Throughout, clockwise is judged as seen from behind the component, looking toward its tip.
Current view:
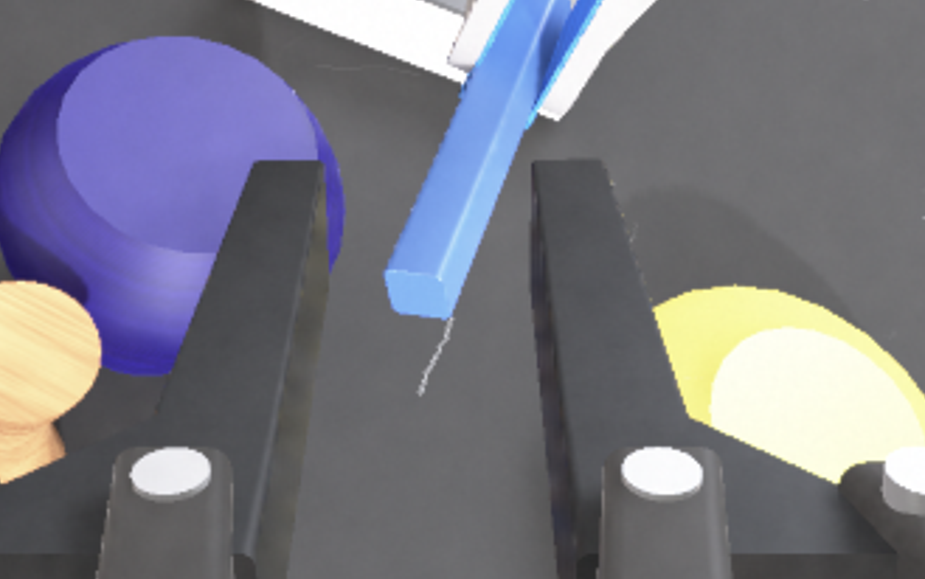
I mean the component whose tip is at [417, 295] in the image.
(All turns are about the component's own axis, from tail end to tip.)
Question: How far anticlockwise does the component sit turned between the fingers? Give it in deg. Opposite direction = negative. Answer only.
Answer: -29

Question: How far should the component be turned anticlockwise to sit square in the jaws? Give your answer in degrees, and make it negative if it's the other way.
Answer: 29
